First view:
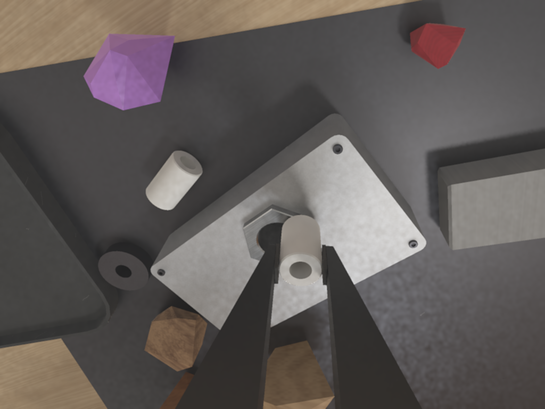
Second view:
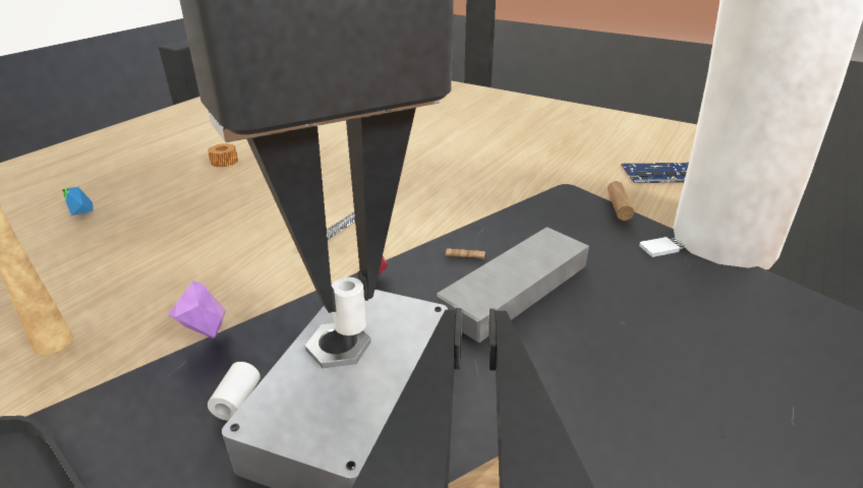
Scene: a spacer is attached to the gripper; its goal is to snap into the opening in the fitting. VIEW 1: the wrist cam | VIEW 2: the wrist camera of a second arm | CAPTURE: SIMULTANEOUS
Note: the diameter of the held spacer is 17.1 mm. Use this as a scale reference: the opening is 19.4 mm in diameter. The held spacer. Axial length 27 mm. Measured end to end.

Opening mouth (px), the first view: [278, 240]
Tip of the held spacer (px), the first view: [300, 231]
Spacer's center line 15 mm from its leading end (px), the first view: [300, 251]
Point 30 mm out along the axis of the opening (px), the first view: [272, 286]
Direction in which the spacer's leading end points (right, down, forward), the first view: [0.07, -0.51, 0.86]
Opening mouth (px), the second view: [337, 340]
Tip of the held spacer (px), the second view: [350, 325]
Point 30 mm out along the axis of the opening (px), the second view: [332, 296]
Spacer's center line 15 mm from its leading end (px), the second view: [348, 303]
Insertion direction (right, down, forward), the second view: [0.00, 0.84, 0.55]
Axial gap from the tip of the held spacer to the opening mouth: 1 mm
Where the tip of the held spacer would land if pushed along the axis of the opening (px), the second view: [350, 326]
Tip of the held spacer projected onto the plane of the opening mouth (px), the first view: [301, 229]
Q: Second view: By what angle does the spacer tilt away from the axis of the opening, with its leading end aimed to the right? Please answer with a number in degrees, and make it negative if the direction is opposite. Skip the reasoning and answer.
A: -1.0
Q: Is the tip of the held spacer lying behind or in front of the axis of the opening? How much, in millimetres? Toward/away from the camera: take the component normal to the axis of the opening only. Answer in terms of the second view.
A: 10 mm behind
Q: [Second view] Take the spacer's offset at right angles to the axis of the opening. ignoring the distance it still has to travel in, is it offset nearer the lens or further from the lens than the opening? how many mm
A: further from the lens, 10 mm
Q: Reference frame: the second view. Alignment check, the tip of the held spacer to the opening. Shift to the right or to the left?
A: Left
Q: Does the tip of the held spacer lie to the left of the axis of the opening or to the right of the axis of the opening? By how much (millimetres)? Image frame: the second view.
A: 8 mm right
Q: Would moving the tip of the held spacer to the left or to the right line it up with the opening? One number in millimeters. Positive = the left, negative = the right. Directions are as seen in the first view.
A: +10
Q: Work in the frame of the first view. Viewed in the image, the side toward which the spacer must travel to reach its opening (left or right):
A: Left
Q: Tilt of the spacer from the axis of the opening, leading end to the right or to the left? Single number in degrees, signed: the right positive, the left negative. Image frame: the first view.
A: -1.1
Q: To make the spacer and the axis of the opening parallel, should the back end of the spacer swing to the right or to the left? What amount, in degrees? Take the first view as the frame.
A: 1.1 degrees left
